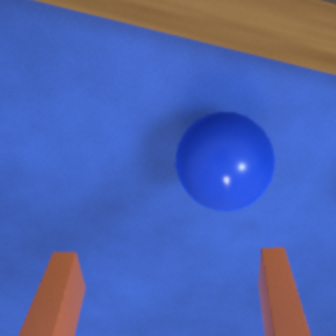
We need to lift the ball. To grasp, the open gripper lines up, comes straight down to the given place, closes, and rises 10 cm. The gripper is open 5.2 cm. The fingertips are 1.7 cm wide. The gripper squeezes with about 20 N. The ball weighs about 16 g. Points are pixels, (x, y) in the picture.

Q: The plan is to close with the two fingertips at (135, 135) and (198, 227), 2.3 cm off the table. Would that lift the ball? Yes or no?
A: No
